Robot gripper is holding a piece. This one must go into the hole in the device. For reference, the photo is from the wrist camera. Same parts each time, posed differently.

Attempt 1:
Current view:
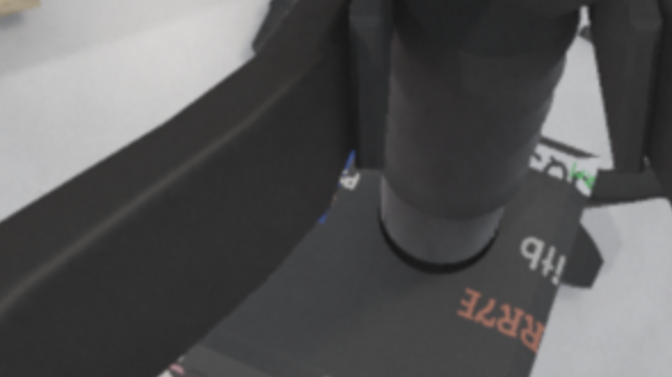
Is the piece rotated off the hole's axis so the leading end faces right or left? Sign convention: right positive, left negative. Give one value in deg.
-2.7

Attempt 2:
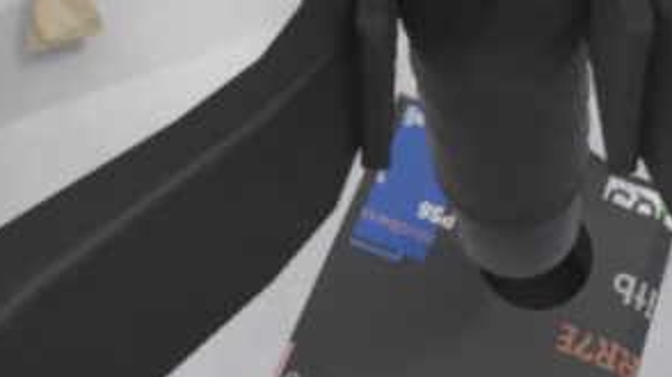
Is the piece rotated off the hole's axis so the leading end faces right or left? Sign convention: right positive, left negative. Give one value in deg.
5.8

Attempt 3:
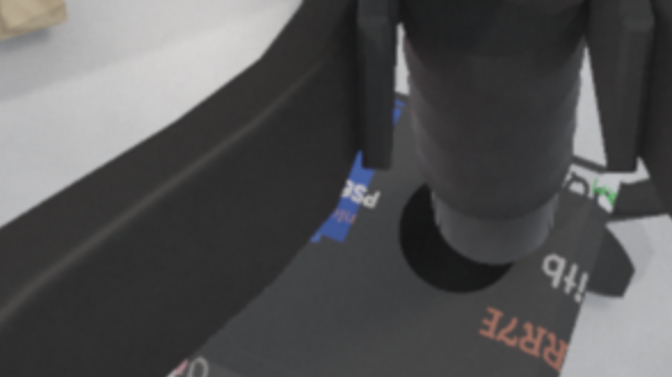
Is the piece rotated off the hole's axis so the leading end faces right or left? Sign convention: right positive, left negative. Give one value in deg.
2.6

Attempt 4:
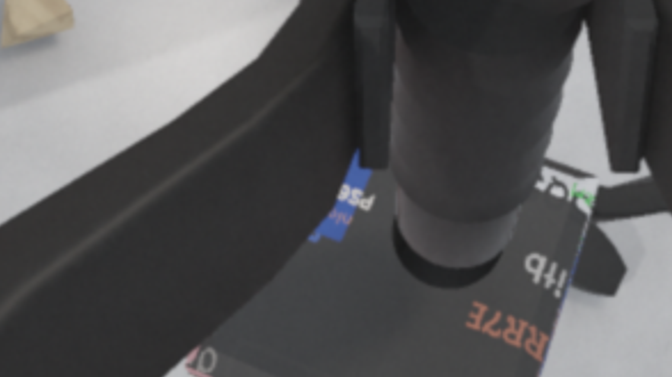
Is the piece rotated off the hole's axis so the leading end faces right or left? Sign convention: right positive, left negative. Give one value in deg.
-2.3

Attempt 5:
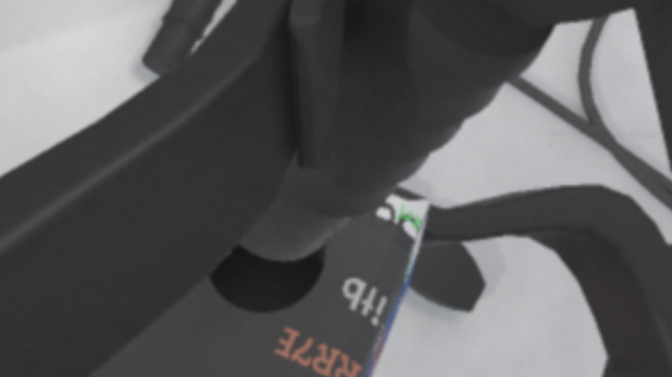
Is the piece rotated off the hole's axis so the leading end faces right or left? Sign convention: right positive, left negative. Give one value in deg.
-19.2

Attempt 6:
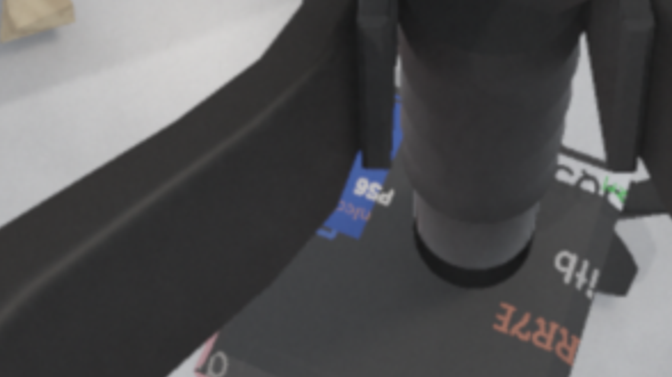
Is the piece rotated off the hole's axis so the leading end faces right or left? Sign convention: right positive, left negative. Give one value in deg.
0.0

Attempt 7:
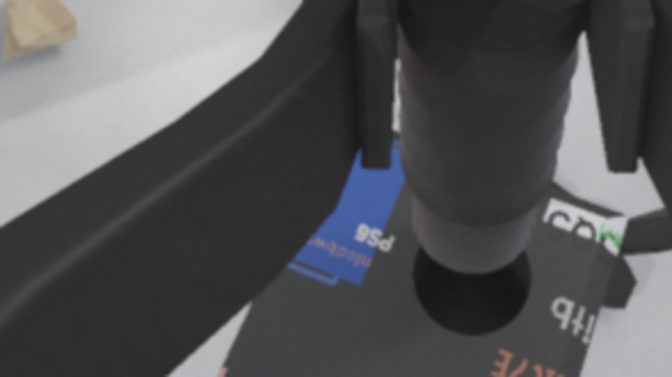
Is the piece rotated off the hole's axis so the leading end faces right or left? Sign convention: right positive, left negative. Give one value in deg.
-0.2

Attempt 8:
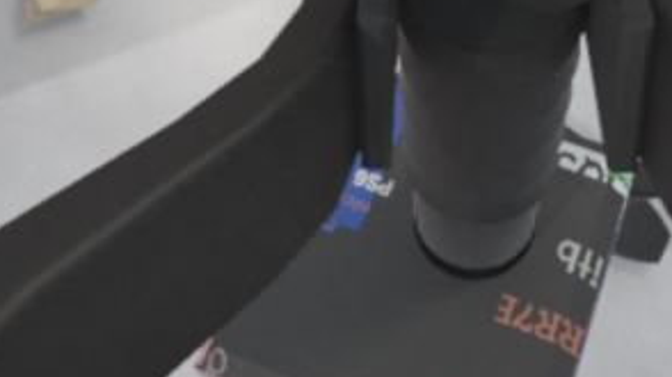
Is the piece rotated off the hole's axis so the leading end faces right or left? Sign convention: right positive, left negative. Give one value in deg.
-2.2
